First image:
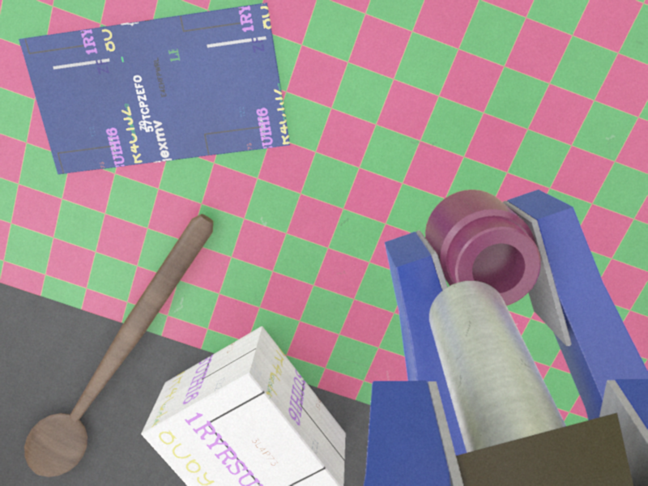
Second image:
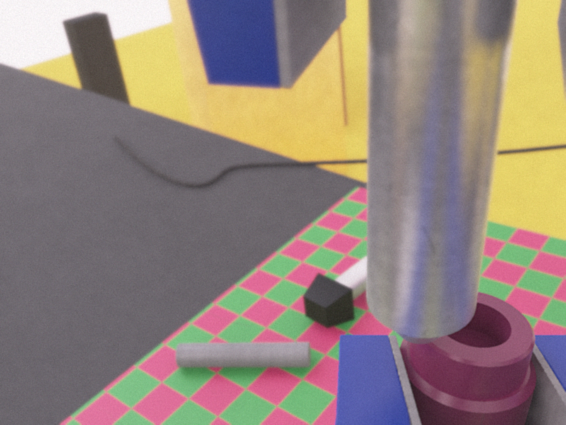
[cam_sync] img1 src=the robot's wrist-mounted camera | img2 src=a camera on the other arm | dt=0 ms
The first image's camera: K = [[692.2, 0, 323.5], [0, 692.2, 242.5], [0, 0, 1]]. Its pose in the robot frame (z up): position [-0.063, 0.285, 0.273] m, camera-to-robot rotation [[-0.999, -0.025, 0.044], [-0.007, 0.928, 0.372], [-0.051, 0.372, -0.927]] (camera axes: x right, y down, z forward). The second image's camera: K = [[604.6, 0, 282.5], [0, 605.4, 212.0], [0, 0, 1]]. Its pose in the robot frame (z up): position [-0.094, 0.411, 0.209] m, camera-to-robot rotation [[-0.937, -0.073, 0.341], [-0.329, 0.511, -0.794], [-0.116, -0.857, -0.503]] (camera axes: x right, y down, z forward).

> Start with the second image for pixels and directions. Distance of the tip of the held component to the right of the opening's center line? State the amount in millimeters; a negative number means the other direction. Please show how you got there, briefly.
Tip at (418, 327), opening at (473, 323)
Gap along the axis ≈ 1.8 mm
Pushed straight in, it lands at (416, 337)
Its miss has a component of 53.6 px to the left
Scale that way ≈ 7.31 px/mm
Offset = 53.6 / 7.31 = 7.3 mm
Answer: -7.3
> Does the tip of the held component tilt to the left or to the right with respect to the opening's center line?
right
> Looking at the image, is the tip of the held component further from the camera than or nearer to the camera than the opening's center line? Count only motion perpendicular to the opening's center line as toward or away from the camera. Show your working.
The second image: tip at (418, 327), opening at (473, 323)
The first image: tip at (461, 300), opening at (498, 268)
Let g be the gap along the axis, d the offset away from the second image's camera, and s the offset to the right in the second image
s ≈ -7.3 mm
In the second image it looks -2.4 mm out along the axis: 0.79 g + 0.61 d + 0.03 s = -2.4
In the first image it looks 0.5 mm out along the axis: 0.45 g - 0.68 d + 0.58 s = 0.5
Solving: g = 1.7 mm, d = -5.8 mm
Answer: nearer
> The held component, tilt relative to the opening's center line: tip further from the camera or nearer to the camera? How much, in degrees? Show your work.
If it were straight, the held component would be seen about 51° from end-on
It's seen about 45° from end-on
Its tail end leans 51 - 45 = 6° nearer to the camera, so its tip points further from the camera
Answer: further, 6°
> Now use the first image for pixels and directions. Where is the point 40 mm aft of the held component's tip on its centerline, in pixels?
(515, 438)
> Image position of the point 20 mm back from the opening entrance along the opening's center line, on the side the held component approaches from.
(533, 311)
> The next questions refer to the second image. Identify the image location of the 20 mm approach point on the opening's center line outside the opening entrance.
(497, 201)
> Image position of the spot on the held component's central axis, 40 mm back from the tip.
(437, 45)
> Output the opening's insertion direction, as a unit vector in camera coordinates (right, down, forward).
[0.00, 0.87, 0.49]
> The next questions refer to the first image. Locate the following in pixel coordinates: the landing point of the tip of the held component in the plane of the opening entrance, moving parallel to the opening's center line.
(459, 297)
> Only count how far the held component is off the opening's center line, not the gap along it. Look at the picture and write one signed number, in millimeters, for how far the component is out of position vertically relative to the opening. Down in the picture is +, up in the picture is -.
+5.8 mm
